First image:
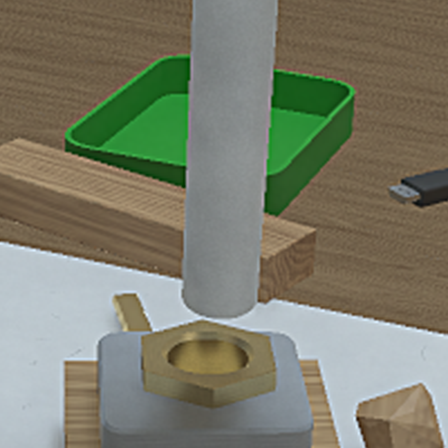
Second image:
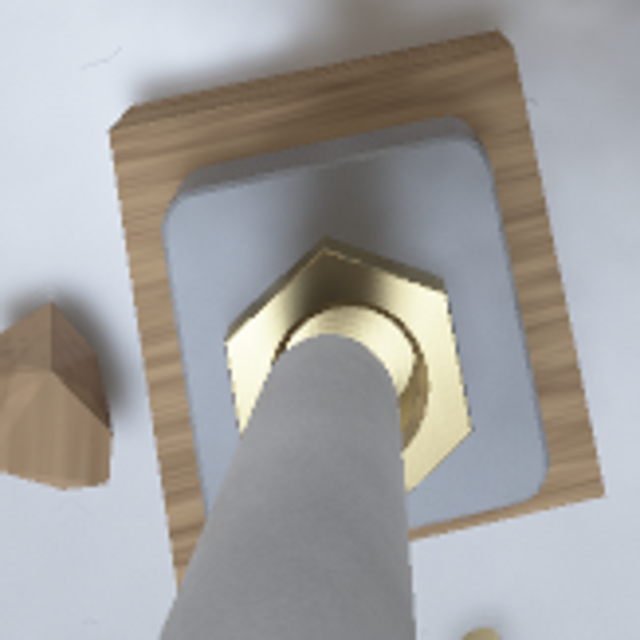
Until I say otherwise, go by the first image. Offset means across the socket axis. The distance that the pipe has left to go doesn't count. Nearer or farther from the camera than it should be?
nearer
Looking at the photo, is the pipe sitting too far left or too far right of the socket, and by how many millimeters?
Too far right, 3 mm
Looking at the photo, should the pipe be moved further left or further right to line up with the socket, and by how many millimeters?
Further left, 3 mm
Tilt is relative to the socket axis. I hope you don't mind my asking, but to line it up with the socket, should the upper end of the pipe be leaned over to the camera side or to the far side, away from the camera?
Far side
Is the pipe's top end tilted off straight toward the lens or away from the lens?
Toward the lens, 12 degrees.
